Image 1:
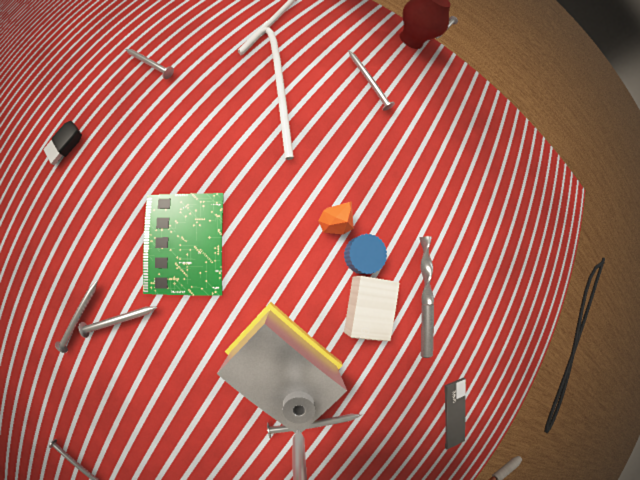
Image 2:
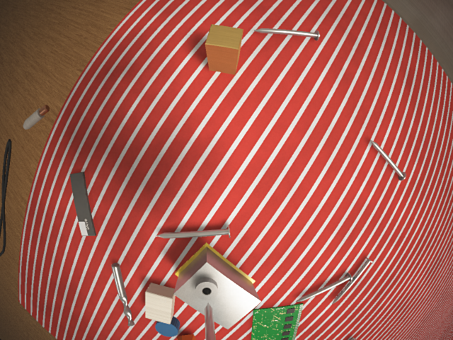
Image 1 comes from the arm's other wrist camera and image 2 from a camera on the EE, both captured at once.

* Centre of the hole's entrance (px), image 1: (299, 410)
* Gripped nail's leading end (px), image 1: (298, 429)
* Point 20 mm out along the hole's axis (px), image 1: (300, 430)
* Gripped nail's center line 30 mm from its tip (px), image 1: (299, 468)
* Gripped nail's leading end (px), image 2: (208, 303)
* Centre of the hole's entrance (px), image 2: (206, 291)
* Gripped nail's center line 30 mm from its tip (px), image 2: (209, 329)
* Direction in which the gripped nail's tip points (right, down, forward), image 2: [-0.11, 0.05, 0.99]
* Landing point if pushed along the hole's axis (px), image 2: (207, 290)
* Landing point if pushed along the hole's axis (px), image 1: (297, 411)

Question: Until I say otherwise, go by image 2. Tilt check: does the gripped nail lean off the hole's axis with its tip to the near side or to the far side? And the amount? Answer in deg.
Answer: Far side, 1°

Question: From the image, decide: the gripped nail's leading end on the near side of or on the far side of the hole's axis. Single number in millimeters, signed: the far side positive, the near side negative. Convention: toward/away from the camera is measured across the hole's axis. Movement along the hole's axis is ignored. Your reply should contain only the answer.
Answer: -1

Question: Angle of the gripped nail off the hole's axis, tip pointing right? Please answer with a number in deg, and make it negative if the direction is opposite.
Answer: -1

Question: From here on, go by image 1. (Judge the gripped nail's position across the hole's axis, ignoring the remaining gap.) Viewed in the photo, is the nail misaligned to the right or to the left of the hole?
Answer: Left

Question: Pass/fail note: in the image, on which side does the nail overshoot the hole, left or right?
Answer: Left
